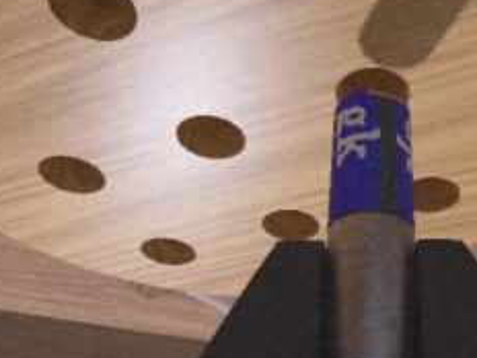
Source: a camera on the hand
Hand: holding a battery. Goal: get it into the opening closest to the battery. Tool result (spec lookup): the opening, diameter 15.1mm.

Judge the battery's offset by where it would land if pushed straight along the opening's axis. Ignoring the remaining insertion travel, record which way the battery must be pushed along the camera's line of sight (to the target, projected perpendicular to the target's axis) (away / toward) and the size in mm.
Away, 4 mm
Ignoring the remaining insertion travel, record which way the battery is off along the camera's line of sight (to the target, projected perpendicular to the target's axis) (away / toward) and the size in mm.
Toward, 4 mm
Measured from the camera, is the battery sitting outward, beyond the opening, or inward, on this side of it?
Inward
